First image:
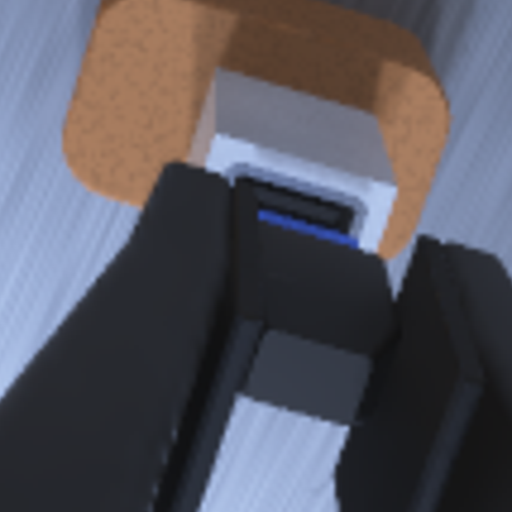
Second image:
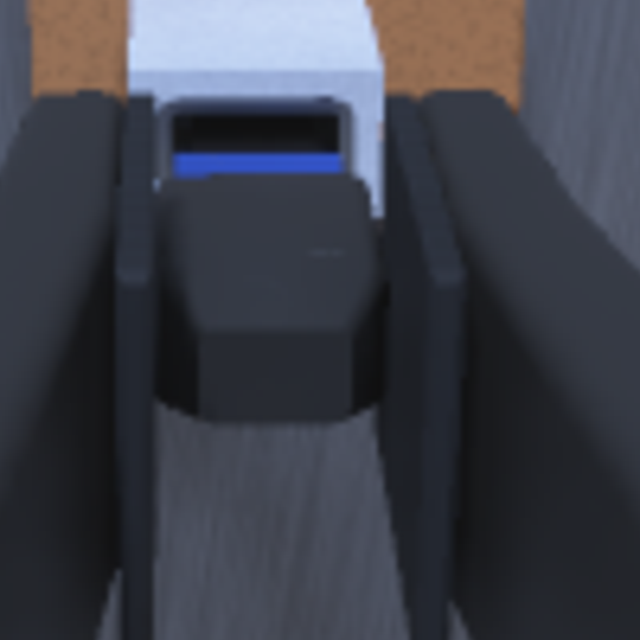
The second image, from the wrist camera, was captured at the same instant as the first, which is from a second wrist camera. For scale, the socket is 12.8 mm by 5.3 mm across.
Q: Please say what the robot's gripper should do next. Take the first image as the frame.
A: It's lined up and straight, so slide it straight in.
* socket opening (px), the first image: [289, 214]
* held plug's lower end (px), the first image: [292, 242]
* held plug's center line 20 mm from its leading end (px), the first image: [300, 312]
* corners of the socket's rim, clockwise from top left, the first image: [236, 172], [357, 208], [341, 255], [221, 220]
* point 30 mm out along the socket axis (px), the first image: [301, 316]
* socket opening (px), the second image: [255, 145]
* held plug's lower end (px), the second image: [257, 180]
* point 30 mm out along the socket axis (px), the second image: [269, 293]
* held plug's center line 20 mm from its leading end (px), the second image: [266, 282]
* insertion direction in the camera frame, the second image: [0.01, -0.30, 0.95]
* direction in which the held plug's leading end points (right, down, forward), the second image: [0.01, -0.30, 0.95]
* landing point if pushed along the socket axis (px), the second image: [254, 143]
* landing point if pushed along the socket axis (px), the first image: [289, 216]
